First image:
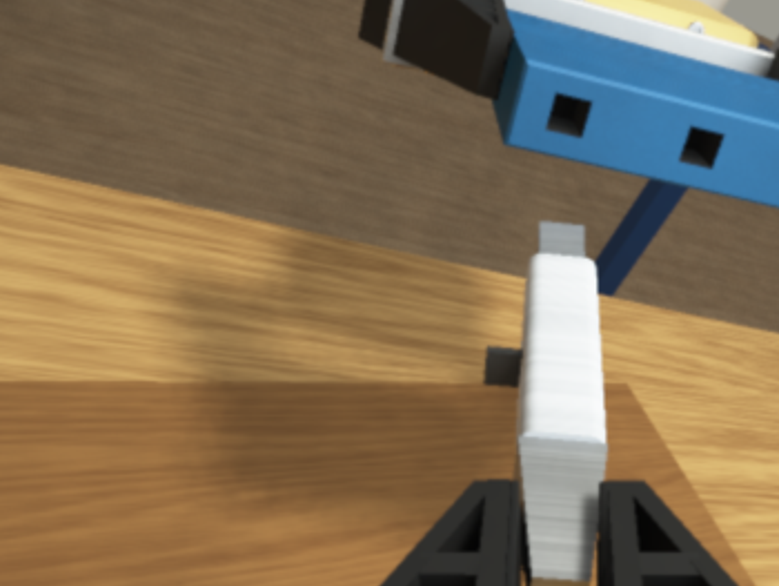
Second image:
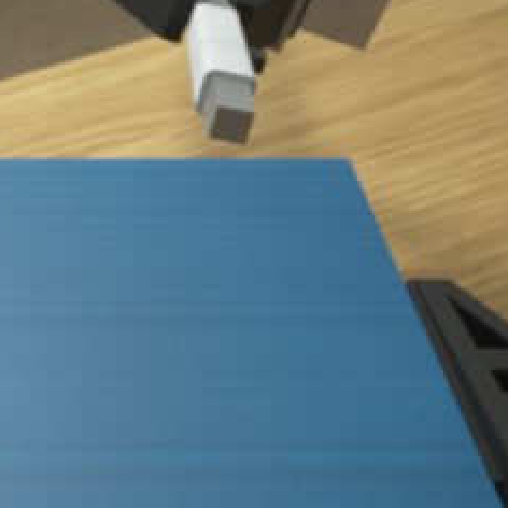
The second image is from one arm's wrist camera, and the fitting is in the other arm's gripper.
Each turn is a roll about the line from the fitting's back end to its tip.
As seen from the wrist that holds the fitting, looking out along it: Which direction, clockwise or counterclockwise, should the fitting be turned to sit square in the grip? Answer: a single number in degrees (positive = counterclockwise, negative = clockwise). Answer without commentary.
7
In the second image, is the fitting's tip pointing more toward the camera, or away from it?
toward
